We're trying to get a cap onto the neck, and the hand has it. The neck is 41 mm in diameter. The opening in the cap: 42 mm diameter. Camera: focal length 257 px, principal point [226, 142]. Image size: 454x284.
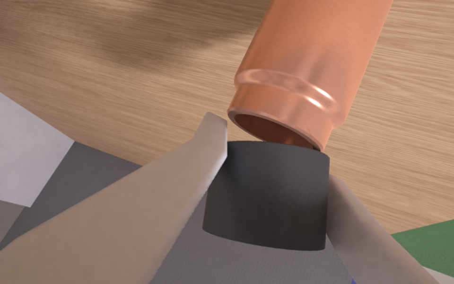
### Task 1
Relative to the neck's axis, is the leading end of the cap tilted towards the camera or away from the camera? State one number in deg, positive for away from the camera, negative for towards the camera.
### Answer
1
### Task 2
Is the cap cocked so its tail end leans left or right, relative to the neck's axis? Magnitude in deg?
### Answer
right, 17°
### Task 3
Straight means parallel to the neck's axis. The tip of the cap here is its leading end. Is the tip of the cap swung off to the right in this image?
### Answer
No.
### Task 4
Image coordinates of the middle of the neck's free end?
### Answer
[271, 134]
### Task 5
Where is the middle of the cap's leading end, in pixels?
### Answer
[269, 154]
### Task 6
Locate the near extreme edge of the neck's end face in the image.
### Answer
[277, 120]
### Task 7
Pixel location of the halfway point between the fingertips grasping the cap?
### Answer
[270, 162]
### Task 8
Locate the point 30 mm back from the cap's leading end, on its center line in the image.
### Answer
[261, 232]
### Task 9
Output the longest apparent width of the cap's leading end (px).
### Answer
116 px
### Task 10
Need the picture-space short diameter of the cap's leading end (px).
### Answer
20 px
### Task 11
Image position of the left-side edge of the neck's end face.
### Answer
[227, 115]
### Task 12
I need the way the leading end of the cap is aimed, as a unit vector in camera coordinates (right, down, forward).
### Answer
[0.13, -0.97, 0.20]
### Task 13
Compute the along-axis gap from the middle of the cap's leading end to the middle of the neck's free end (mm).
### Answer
7.7 mm
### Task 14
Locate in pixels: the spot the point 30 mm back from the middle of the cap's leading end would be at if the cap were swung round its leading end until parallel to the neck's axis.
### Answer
[238, 224]
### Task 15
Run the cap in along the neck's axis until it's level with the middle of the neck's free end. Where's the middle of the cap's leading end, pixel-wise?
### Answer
[277, 136]
